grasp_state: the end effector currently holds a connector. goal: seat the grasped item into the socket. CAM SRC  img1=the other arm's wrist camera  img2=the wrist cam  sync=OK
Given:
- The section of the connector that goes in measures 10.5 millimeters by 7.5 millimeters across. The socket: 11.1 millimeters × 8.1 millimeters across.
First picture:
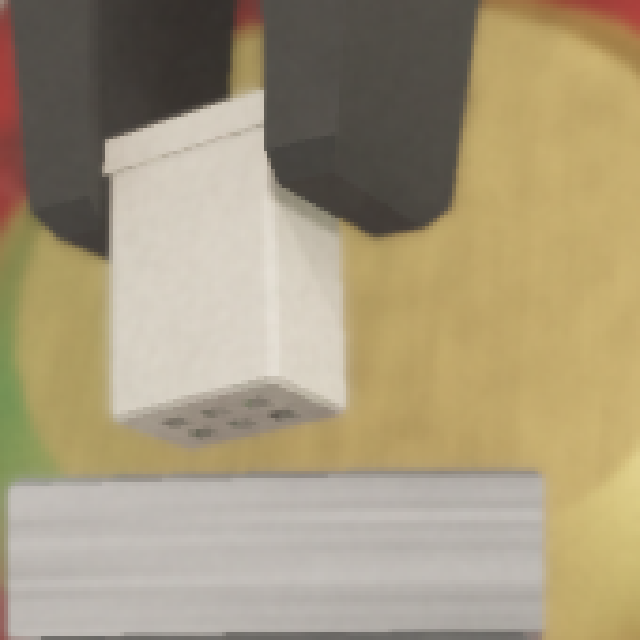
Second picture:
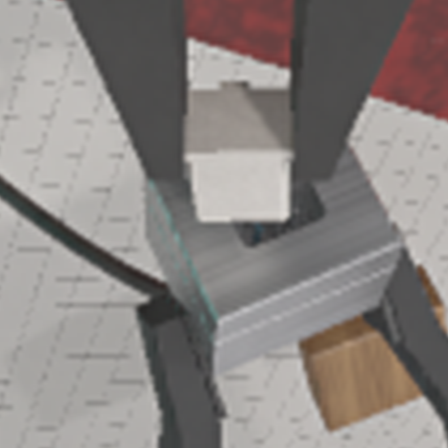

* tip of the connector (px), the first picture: (229, 418)
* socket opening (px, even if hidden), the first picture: (299, 502)
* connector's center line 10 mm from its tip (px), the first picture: (225, 244)
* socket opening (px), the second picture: (273, 204)
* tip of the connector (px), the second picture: (242, 193)
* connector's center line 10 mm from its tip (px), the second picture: (237, 149)
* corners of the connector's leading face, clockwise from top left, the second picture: (198, 166), (287, 164), (288, 220), (197, 222)
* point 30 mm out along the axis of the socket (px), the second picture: (294, 84)
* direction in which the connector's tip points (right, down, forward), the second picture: [0.05, 0.42, 0.91]
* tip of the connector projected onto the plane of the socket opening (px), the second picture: (240, 209)
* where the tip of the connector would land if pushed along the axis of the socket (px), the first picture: (228, 506)
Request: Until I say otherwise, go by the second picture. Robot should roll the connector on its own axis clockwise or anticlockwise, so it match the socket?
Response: anticlockwise
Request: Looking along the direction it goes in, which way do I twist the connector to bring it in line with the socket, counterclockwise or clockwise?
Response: Twist it 25.0° counterclockwise.
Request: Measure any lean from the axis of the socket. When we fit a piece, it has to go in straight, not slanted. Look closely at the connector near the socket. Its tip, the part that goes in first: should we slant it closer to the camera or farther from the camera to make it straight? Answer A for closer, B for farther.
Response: B
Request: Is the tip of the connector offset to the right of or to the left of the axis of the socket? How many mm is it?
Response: 3.8 mm left
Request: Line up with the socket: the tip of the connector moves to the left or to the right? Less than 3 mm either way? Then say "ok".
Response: right
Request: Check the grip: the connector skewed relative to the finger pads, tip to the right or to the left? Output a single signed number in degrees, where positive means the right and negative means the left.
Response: 3.1
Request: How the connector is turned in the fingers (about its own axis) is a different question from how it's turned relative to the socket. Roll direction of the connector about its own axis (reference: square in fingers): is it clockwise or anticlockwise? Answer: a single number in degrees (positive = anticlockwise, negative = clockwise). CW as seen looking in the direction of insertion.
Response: -0.1
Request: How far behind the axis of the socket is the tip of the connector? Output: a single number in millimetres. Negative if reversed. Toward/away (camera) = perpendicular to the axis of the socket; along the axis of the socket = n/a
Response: -1.2
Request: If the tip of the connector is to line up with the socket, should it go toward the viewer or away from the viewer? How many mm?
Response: 1.2 mm away
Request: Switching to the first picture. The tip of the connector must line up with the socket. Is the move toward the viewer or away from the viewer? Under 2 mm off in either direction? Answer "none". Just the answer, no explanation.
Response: none
